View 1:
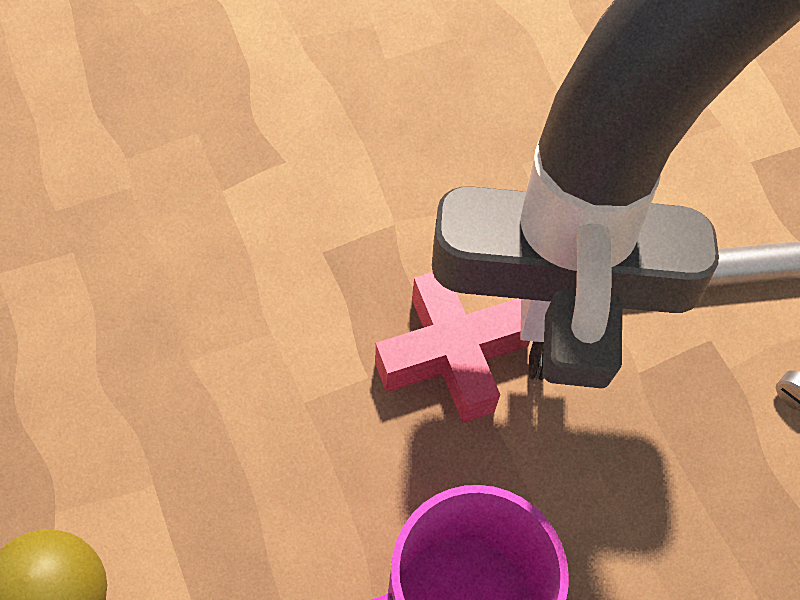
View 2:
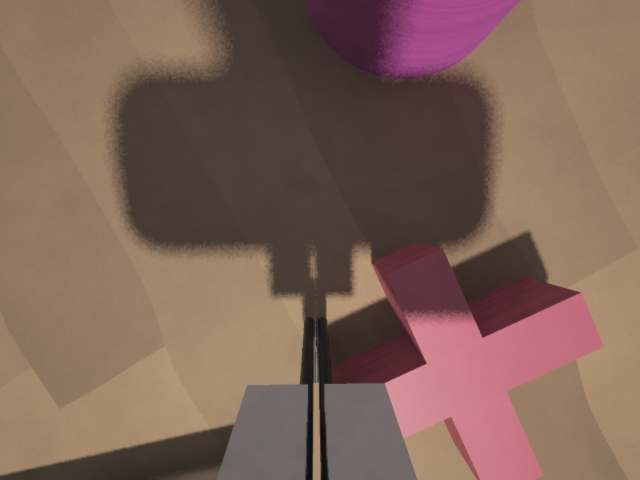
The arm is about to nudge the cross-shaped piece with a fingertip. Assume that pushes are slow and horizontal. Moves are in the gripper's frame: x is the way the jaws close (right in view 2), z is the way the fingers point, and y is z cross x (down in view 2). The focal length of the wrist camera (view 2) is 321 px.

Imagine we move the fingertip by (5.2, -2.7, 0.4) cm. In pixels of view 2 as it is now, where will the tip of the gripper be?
(457, 262)

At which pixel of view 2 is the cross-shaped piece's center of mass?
(449, 359)

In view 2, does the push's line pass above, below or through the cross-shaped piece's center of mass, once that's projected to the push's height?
Above it

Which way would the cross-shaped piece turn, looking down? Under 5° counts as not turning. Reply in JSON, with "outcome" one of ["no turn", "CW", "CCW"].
{"outcome": "CW"}

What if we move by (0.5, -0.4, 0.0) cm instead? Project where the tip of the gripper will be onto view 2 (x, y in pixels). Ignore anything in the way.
(329, 326)
